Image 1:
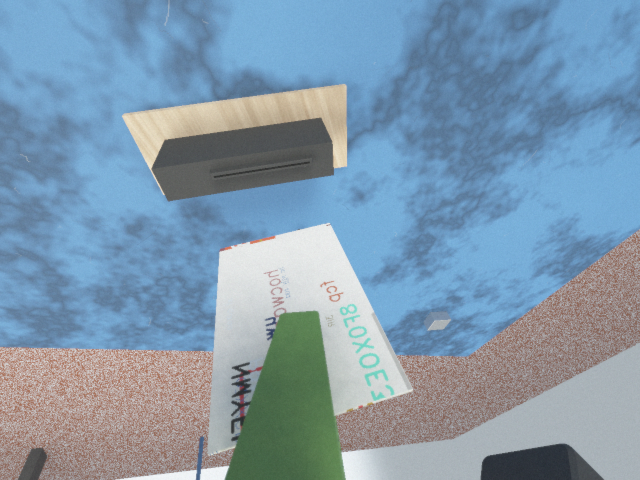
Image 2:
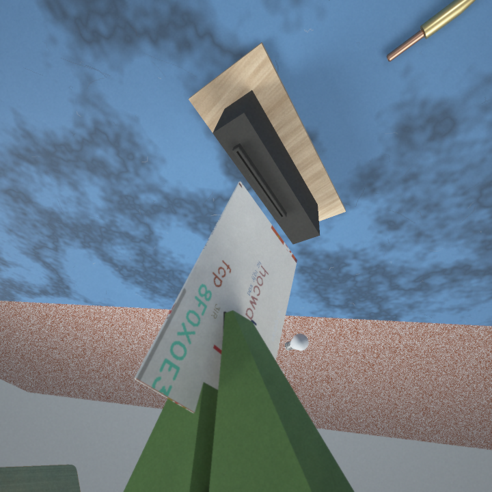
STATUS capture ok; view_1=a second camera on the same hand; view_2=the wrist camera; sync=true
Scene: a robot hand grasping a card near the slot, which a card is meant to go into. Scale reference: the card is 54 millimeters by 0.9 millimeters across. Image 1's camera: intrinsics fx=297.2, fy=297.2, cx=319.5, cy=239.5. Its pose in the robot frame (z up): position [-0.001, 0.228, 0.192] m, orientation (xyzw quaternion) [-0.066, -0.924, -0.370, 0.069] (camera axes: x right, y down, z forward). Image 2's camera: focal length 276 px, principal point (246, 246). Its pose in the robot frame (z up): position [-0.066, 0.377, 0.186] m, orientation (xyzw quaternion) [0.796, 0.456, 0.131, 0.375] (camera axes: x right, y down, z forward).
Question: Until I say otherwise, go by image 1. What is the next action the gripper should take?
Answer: Tilt the card's rear end 3° to the left and 8° further from the camera, pivoting on its tip. Shift the card 4.0 mm to the left and 11.4 mm nearer to the camera. Then push it straight in.

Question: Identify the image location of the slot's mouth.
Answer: (262, 169)

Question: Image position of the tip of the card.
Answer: (276, 236)

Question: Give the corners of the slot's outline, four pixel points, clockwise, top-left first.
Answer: (215, 175), (307, 161), (308, 163), (215, 177)

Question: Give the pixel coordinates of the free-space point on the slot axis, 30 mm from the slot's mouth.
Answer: (264, 200)

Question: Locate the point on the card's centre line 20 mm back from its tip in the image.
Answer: (281, 261)

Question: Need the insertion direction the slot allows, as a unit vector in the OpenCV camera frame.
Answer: [-0.18, -0.67, 0.72]

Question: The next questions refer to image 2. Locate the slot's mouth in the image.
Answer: (261, 186)

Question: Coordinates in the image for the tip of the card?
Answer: (270, 224)

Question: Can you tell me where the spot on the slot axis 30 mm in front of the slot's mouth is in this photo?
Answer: (256, 218)

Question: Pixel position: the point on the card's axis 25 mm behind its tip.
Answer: (258, 262)

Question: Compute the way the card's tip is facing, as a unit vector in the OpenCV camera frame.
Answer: [0.28, -0.71, 0.65]

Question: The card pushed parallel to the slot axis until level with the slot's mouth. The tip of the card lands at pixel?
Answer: (276, 175)

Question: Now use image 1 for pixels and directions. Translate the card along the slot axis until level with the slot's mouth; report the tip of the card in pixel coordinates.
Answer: (270, 186)
